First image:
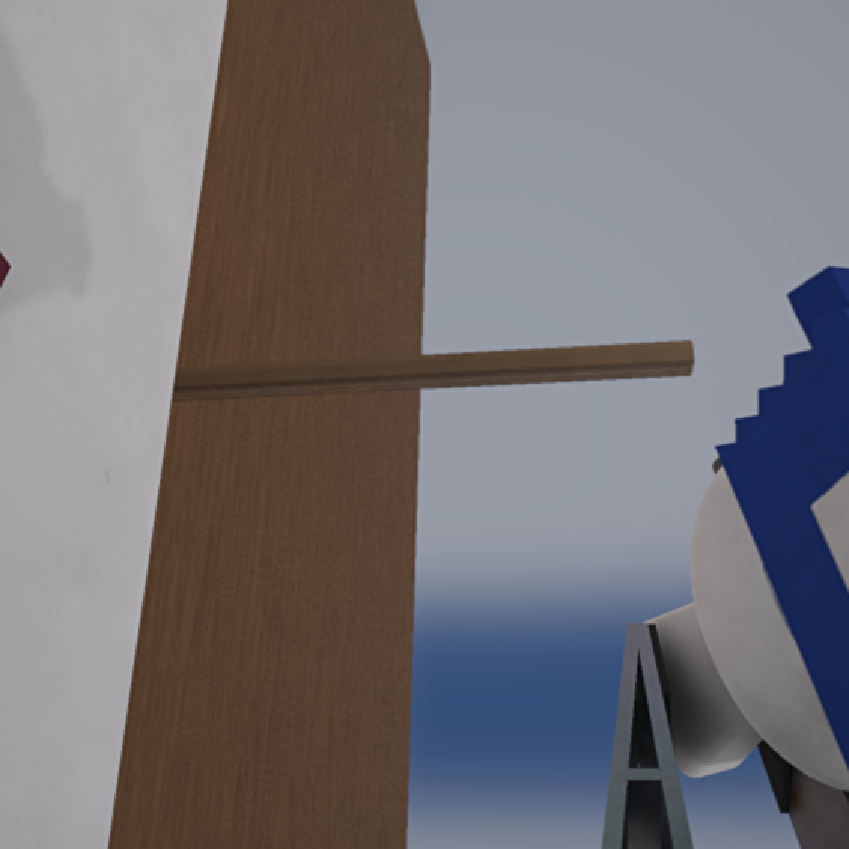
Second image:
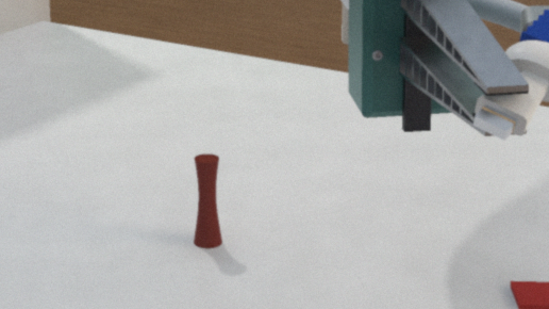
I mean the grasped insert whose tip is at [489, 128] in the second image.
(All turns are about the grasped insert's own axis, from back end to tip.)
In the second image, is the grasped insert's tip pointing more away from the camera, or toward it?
toward
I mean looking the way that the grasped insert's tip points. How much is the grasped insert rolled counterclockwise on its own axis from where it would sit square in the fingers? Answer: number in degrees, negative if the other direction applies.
16
